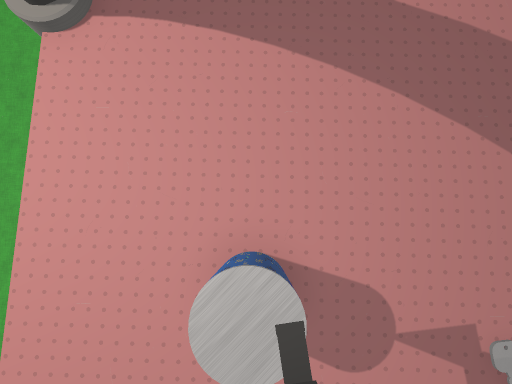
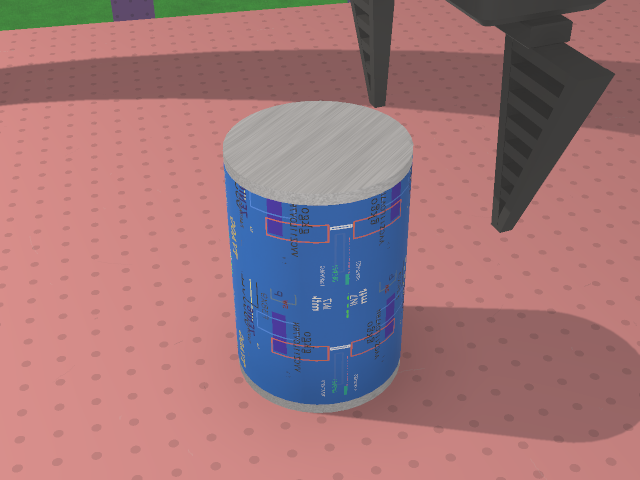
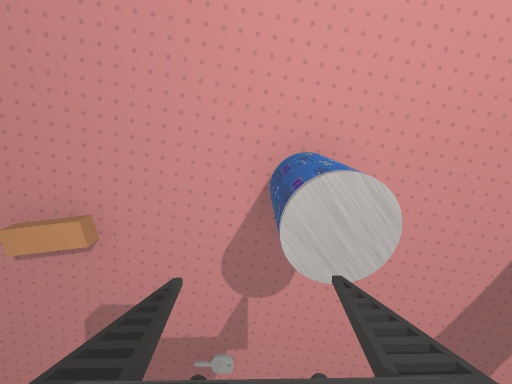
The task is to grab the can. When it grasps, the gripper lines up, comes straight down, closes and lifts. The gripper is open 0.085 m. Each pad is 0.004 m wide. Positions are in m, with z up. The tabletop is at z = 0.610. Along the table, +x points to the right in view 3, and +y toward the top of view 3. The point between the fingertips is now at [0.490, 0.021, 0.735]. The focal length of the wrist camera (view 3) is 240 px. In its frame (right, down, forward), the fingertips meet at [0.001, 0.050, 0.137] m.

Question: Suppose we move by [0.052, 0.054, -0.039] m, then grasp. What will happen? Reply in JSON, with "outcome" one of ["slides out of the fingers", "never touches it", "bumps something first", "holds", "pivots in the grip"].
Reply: {"outcome": "slides out of the fingers"}

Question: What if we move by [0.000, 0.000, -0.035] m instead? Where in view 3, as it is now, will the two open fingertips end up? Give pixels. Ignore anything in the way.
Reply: [196, 250] and [316, 248]

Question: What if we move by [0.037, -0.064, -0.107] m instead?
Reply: [251, 270] and [330, 269]

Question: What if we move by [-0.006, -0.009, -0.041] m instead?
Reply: [190, 257] and [305, 255]

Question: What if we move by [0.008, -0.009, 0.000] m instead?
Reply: [197, 294] and [344, 292]

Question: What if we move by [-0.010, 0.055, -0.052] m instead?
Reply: [184, 169] and [302, 167]

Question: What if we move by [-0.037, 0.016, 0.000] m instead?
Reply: [113, 256] and [267, 254]

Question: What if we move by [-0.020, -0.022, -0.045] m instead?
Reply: [175, 269] and [285, 268]

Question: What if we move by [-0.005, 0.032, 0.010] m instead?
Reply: [161, 237] and [333, 234]
